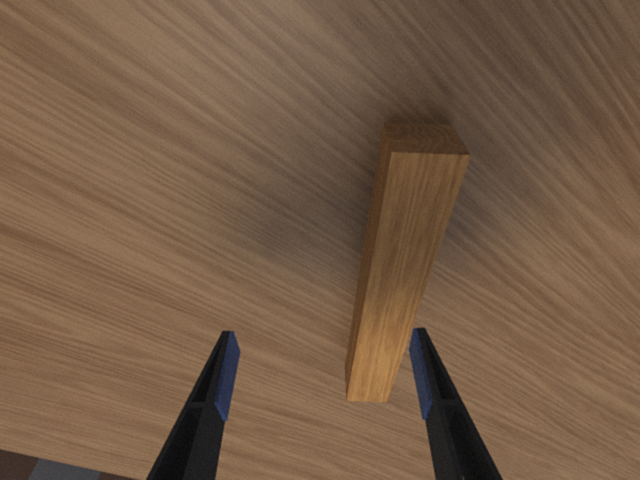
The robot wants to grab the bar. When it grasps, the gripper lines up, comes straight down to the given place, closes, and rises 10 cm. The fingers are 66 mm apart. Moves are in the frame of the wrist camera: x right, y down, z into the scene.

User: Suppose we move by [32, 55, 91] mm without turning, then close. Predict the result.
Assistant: It's held firmly, and lifts cleanly.

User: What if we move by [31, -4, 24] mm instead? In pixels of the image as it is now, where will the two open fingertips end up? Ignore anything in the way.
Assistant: [318, 317] and [467, 314]

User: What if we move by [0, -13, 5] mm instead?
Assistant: [240, 304] and [407, 301]

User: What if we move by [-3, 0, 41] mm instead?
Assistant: [249, 318] and [383, 316]

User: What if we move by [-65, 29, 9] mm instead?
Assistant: [83, 406] and [244, 405]

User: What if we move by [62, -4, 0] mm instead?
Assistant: [398, 329] and [574, 326]

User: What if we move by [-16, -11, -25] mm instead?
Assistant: [169, 329] and [379, 325]
